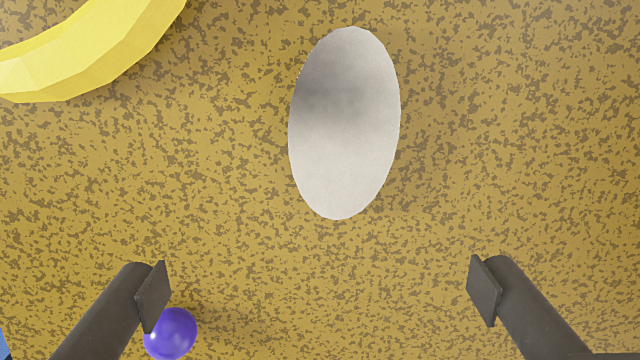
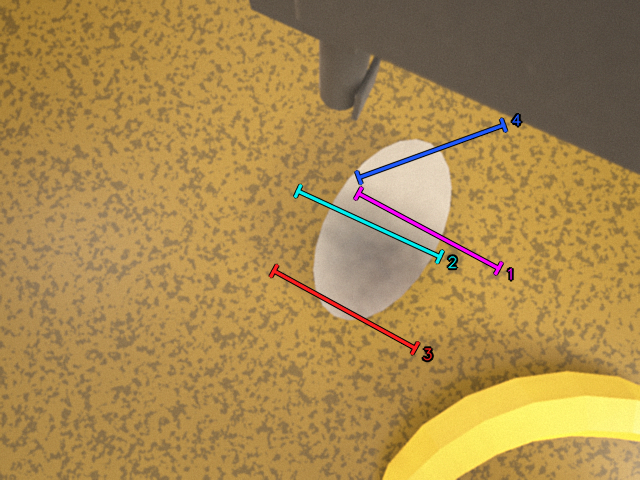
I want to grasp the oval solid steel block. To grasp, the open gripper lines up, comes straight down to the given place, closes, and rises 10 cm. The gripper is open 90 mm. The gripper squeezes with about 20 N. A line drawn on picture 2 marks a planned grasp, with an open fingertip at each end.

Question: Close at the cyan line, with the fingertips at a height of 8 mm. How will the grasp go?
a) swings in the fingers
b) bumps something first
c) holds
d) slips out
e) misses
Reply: c
